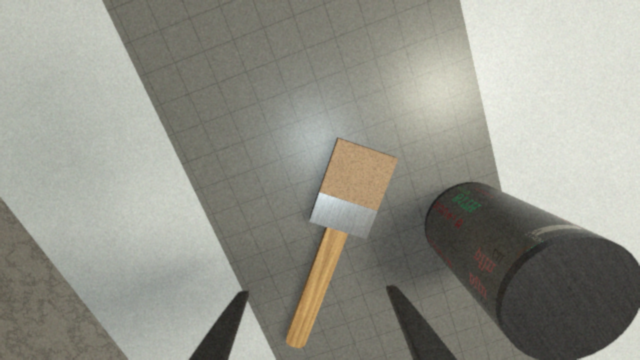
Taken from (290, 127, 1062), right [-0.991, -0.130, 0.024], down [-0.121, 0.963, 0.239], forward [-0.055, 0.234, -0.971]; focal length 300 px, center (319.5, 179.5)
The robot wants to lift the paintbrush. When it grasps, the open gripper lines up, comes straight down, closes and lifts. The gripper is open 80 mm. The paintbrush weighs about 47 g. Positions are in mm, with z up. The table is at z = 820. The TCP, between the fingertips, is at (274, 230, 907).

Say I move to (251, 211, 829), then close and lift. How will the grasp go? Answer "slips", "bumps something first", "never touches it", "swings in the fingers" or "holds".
holds
